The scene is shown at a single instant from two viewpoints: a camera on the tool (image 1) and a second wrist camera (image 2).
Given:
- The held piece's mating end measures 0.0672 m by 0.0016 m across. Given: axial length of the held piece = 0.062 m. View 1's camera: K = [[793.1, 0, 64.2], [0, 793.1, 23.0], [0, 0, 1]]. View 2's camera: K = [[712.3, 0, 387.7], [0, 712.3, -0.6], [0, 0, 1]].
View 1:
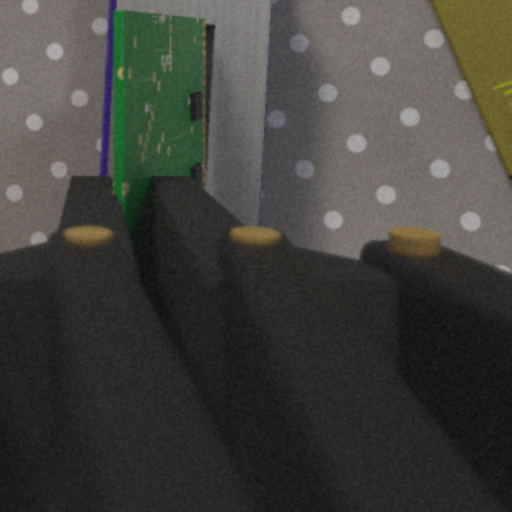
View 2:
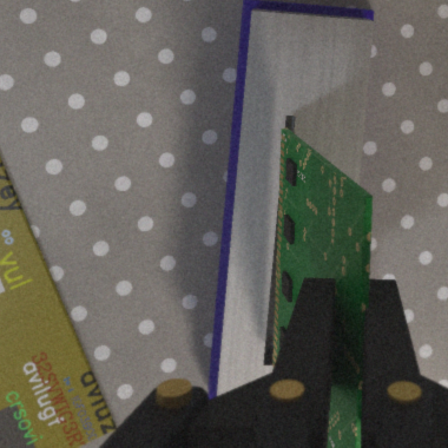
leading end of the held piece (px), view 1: [202, 179]
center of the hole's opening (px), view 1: [200, 179]
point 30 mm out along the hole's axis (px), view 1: [207, 211]
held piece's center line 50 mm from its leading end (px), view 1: [140, 235]
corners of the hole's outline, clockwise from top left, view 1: [203, 25], [215, 26], [198, 334], [186, 333]
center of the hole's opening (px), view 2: [279, 240]
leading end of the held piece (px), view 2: [279, 255]
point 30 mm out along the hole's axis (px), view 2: [281, 286]
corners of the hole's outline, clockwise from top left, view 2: [285, 116], [295, 117], [272, 363], [263, 363]
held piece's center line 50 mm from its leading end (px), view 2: [340, 348]
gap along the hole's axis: 7.0 mm
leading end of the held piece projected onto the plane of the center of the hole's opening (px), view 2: [279, 246]
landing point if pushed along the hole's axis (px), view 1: [200, 172]
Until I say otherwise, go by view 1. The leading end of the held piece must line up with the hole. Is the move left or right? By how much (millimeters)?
0.0 mm
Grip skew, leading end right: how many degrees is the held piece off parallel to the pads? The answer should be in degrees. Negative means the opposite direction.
20
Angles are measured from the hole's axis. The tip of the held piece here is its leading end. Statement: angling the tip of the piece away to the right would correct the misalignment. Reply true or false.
false
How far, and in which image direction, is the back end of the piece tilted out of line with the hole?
13° to the left
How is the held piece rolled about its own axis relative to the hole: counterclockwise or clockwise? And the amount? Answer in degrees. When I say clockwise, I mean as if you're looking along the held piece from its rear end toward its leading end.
counterclockwise, 3°
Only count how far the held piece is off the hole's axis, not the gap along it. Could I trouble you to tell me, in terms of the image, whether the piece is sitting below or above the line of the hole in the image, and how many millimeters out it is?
Above, 1.5 mm
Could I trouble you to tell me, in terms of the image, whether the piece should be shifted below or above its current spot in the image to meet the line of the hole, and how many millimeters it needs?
Below, 1.5 mm
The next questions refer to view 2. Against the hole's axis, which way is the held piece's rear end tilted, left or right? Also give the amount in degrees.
right, 13°
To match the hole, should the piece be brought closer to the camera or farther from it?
Closer
